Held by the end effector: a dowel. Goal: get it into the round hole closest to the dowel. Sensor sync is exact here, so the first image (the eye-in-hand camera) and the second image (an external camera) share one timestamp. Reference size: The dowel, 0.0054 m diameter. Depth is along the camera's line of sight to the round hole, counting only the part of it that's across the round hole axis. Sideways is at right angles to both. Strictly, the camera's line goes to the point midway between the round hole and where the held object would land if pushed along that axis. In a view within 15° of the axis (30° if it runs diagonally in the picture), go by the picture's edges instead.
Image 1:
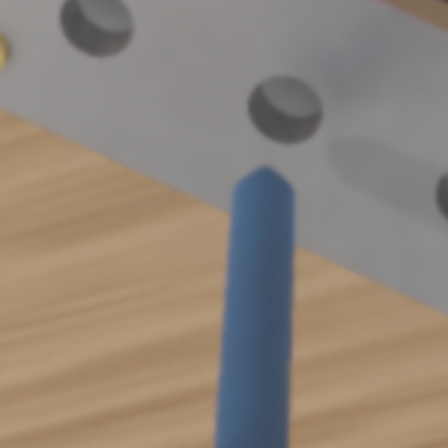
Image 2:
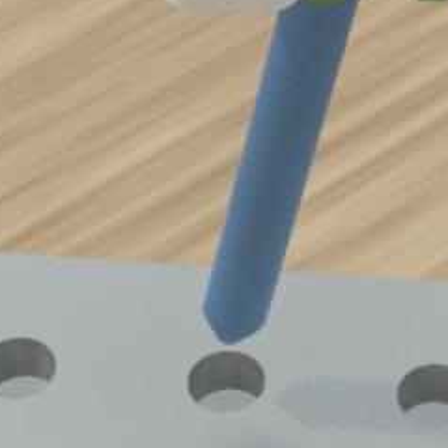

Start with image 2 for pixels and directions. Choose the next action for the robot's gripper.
Swing the dowel's rear end 11.1° left and 2.8° away from the camera, pivoting on its tip. Shift the dowel 2 mm away from the camera. Then push it straight in.
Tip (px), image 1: [265, 176]
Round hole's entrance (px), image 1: [285, 110]
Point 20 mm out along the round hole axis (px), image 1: [235, 224]
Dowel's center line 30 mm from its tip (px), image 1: [253, 410]
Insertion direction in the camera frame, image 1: [0.22, -0.48, 0.85]
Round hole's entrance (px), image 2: [226, 381]
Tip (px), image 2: [228, 334]
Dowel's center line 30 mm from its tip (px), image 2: [294, 94]
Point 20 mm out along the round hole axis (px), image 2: [218, 227]
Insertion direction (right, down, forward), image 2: [-0.06, 0.72, 0.69]
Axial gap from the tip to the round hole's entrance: 9 mm
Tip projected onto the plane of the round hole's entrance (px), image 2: [232, 397]
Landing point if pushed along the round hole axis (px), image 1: [285, 129]
